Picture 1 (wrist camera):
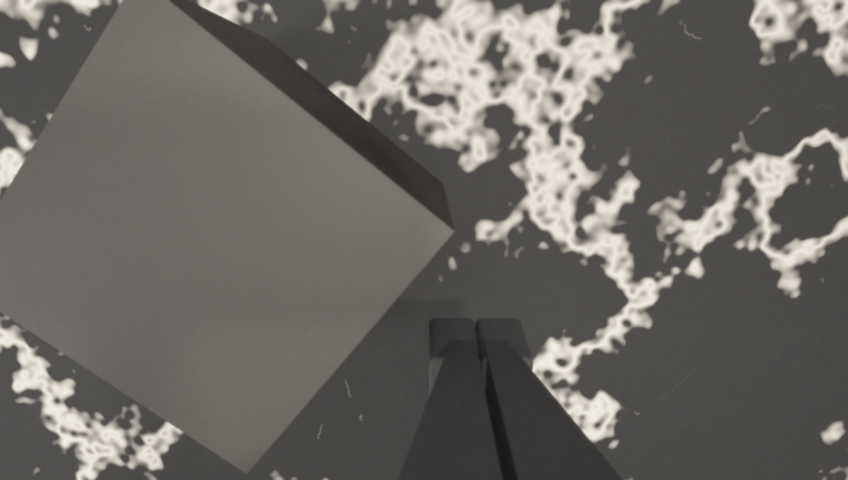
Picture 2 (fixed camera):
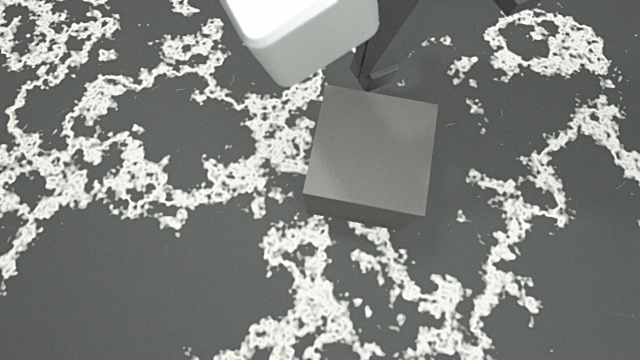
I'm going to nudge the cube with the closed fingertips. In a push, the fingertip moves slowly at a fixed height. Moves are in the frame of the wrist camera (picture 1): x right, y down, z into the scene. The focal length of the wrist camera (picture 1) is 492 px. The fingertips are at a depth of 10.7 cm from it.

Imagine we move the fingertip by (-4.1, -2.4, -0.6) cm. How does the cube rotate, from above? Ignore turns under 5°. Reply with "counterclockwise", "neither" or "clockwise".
neither

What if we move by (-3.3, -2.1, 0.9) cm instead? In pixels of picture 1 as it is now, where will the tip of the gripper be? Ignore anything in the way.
(329, 252)

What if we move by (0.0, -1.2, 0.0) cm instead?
(473, 296)

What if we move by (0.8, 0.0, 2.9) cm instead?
(491, 328)

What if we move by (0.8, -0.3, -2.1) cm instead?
(531, 364)

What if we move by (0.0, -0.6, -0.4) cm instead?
(475, 328)
